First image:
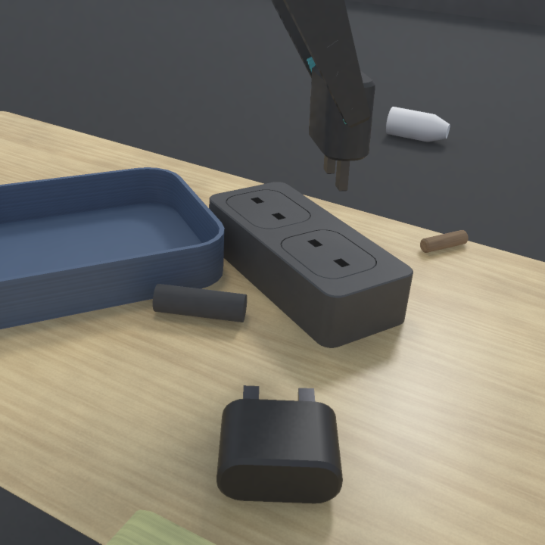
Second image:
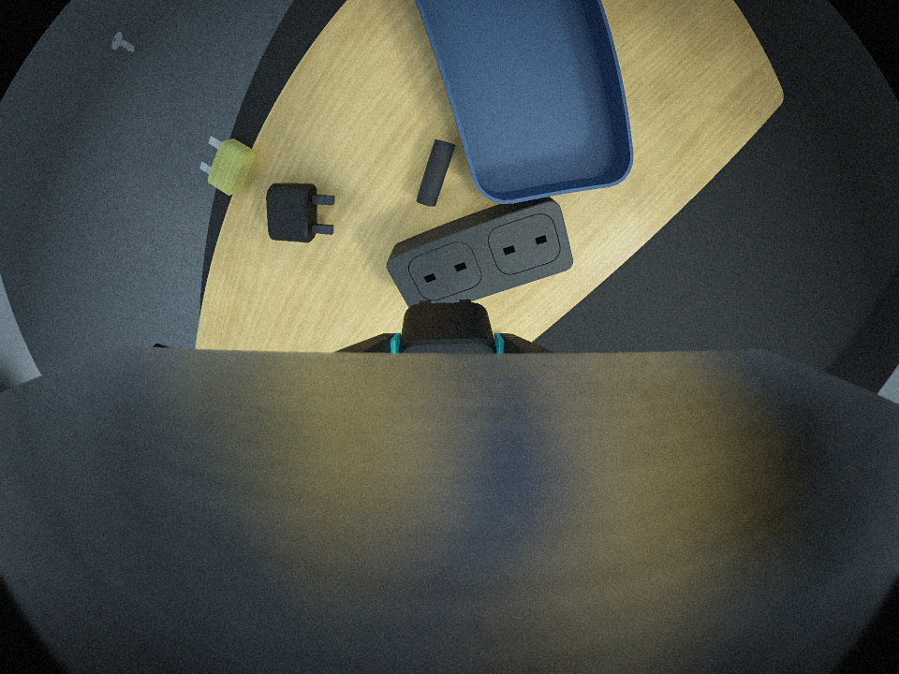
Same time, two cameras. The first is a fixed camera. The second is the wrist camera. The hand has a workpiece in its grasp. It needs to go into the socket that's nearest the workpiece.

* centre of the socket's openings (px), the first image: (328, 252)
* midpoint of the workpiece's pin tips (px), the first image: (335, 180)
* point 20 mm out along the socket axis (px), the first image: (332, 216)
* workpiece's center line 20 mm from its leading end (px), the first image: (338, 138)
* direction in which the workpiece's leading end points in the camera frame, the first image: [-0.03, 0.88, 0.47]
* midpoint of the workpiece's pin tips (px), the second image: (445, 302)
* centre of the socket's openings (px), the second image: (445, 272)
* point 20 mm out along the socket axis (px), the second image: (444, 287)
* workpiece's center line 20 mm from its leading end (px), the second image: (446, 322)
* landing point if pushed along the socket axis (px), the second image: (446, 272)
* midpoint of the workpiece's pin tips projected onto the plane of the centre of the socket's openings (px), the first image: (327, 251)
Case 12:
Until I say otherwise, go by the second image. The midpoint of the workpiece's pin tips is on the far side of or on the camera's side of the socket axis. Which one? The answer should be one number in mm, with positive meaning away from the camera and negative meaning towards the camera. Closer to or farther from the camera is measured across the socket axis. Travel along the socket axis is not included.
-0.2
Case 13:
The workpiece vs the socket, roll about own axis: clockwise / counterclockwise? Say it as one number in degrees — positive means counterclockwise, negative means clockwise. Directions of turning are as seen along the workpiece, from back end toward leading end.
-22
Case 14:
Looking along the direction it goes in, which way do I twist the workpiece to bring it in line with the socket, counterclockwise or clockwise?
Twist it 22° counterclockwise.
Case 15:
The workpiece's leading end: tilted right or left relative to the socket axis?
left
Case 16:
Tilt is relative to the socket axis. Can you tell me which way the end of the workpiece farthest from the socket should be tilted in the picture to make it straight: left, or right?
Left
